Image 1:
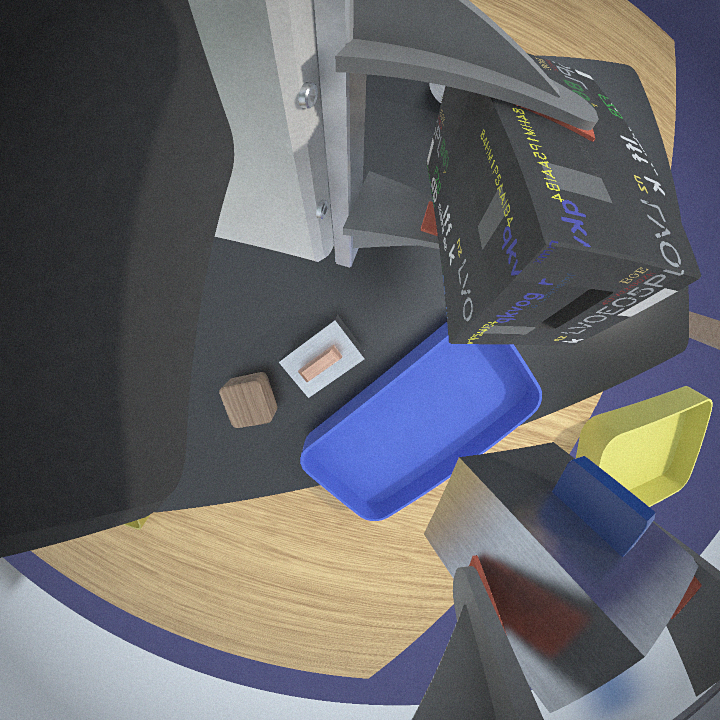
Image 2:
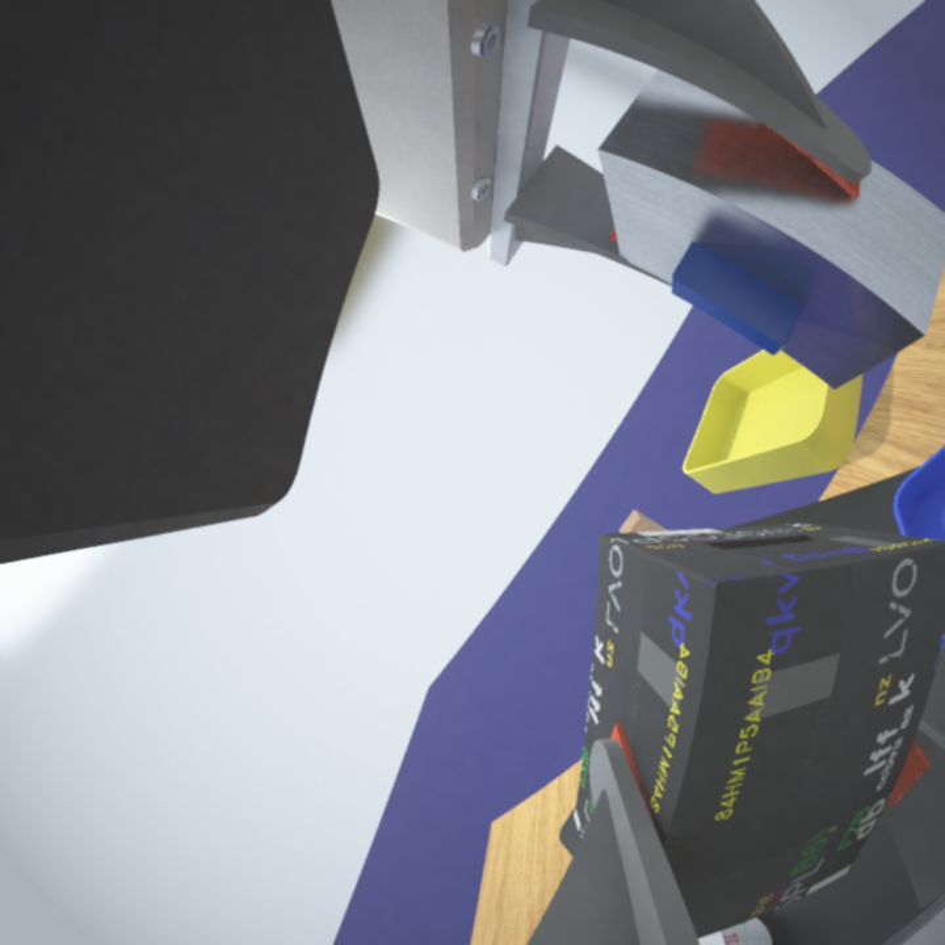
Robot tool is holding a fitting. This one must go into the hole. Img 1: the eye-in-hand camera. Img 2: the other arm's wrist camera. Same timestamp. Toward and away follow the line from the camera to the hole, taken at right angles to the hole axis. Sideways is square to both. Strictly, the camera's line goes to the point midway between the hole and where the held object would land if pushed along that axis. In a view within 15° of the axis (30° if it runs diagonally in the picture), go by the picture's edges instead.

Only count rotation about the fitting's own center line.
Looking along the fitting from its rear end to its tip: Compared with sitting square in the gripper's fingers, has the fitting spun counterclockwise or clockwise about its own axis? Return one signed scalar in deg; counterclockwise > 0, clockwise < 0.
-20
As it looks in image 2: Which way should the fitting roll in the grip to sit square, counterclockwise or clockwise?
clockwise
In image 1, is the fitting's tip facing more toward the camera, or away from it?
toward
